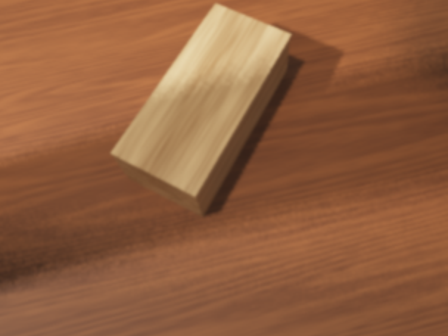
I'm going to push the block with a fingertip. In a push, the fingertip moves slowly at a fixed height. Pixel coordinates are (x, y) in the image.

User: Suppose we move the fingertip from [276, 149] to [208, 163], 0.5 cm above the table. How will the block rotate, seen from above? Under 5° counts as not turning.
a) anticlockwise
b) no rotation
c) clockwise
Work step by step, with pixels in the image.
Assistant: In the image, it goes mostly left.
The center of mass is at [209, 107]. Projected to the push's height, it's at [211, 116].
The push's line passes below the center of mass.
Pushing left, below the center of mass, turns it clockwise.
Answer: c
